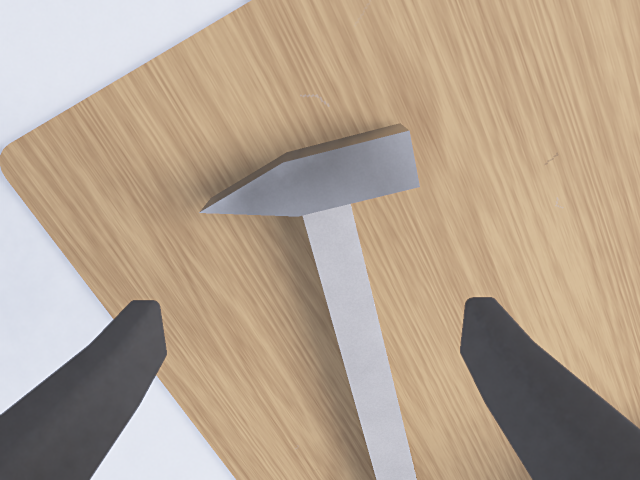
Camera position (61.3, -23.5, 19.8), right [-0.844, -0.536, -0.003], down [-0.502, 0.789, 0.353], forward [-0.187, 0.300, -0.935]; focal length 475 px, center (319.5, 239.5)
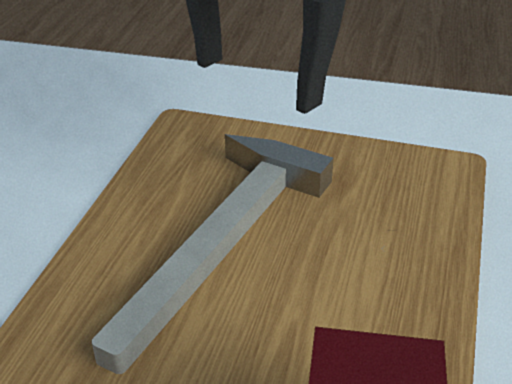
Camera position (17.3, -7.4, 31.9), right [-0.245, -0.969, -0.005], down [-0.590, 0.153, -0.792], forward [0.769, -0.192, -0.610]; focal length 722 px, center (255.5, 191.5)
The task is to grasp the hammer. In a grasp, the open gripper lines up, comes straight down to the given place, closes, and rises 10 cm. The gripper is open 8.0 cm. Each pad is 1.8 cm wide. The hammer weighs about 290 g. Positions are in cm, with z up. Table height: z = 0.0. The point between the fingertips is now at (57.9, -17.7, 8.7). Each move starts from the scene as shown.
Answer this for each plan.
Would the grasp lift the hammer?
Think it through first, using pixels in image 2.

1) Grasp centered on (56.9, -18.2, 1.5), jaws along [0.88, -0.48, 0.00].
Open fingertips: (254, 214) and (281, 148)
Their height above the table: 1.5 cm
Way in: a finger hits the hammer at (238, 216).
Answer: No

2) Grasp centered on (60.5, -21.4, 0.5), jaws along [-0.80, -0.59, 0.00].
Open fingertips: (256, 137) and (340, 175)
Their height above the table: 0.5 cm
Way in: clear.
The fingers overlap it by 1.6 cm from their tips.
They only catch its edge, so the first finger pushes it aside.
Answer: No

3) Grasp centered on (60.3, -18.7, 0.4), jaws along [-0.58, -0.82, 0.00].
Open fingertips: (214, 153) and (313, 175)
Their height above the table: 0.4 cm
Way in: a finger hits the hammer at (316, 152).
Answer: No

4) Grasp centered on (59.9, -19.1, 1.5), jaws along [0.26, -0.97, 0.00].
Open fingertips: (221, 169) and (314, 138)
Their height above the table: 1.5 cm
Way in: clear.
The fingers overlap it by 0.6 cm from their tips.
Width at the pads: 2.9 cm
Once gripped, the pads press on it about 10° from head-on.
Weight: about 290 g
Center of mass: (274, 174), 2.0 cm horizontally from the middle of where it's gripped
The pads can hold that.
Answer: Yes

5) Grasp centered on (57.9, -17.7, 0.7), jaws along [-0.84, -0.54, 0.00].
Open fingertips: (218, 159) and (299, 204)
Their height above the table: 0.7 cm
Way in: clear.
The fingers overlap it by 0.9 cm from their tips.
Width at the pads: 2.2 cm
Once gripped, the pads press on it head-on.
Weight: about 290 g
Center of mass: (274, 174), 1.1 cm horizontally from the middle of where it's gripped
The pads can hold that.
Answer: Yes

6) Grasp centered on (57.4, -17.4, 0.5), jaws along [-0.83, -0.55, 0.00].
Open fingertips: (215, 166) and (298, 211)
Their height above the table: 0.5 cm
Way in: clear.
The fingers overlap it by 1.1 cm from their tips.
Width at the pads: 2.1 cm
Once gripped, the pads press on it head-on.
Weight: about 290 g
Center of mass: (274, 174), 1.6 cm horizontally from the middle of where it's gripped
The pads can hold that.
Answer: Yes
